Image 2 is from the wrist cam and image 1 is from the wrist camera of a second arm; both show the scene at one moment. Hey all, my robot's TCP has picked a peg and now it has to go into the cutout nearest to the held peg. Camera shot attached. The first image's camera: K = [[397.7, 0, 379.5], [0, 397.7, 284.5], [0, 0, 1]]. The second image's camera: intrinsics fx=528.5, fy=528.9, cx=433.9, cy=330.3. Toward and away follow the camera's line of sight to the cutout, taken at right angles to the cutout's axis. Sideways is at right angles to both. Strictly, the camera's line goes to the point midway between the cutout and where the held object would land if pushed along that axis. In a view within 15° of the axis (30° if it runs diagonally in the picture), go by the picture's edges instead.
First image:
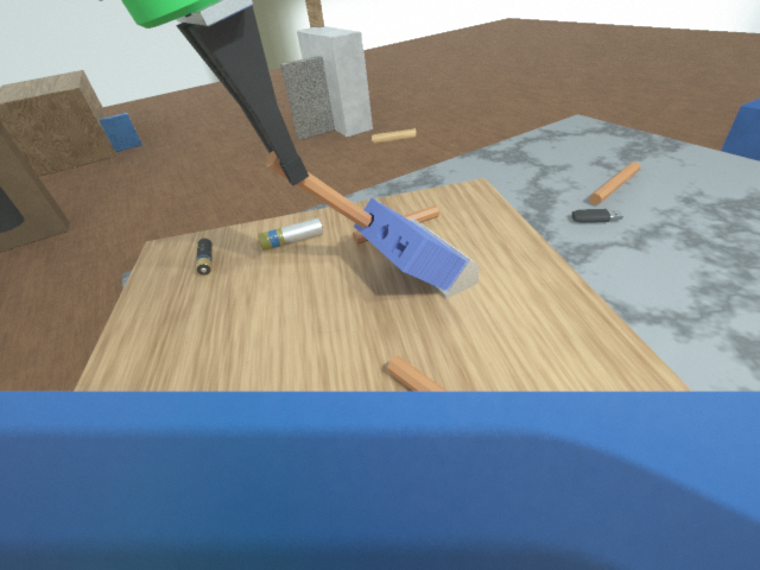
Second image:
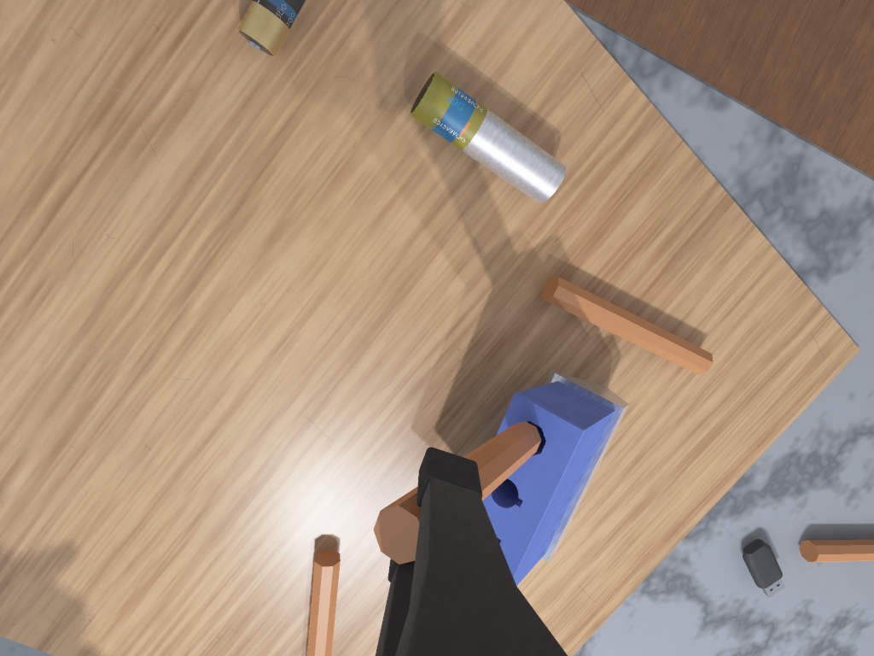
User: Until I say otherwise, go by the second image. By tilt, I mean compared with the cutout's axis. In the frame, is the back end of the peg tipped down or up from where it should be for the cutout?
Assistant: down

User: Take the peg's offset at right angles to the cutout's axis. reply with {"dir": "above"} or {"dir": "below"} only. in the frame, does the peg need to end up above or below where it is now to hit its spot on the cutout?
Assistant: {"dir": "below"}

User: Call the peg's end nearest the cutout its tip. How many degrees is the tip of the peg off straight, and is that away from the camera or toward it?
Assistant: 2°, away from the camera

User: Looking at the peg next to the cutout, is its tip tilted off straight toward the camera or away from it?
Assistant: Its tip is tilted off away from the camera.

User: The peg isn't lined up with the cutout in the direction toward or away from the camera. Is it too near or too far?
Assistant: Too far

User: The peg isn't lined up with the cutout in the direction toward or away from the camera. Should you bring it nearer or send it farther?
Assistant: Nearer

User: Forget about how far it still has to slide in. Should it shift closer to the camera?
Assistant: Yes
